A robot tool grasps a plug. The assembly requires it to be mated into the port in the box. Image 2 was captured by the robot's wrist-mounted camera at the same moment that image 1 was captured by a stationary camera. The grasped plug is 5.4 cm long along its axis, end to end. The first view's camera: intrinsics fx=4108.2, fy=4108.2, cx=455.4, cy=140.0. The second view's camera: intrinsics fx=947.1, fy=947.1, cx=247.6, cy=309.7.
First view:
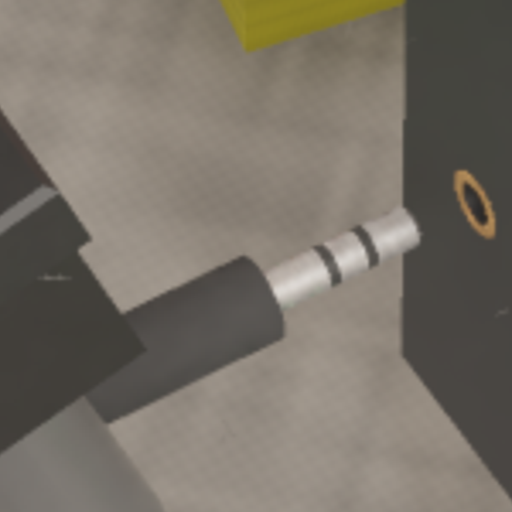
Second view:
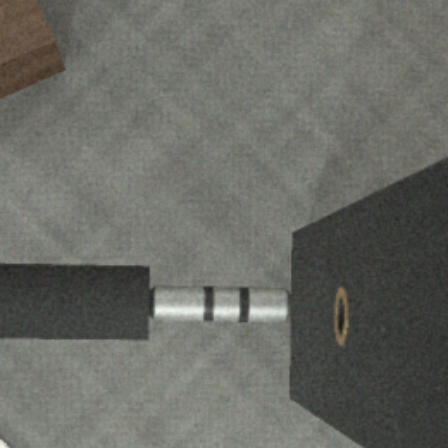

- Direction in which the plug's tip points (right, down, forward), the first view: [0.85, -0.41, 0.34]
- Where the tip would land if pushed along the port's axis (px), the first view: [468, 196]
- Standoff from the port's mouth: 5.2 mm
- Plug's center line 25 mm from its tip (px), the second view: [35, 301]
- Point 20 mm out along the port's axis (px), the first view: [260, 309]
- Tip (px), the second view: [289, 305]
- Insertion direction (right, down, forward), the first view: [0.85, -0.41, 0.34]
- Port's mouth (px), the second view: [341, 316]
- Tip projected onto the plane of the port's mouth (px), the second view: [340, 305]
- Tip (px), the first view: [412, 223]
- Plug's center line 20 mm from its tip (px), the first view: [195, 329]
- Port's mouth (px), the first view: [475, 203]
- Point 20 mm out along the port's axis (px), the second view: [141, 313]
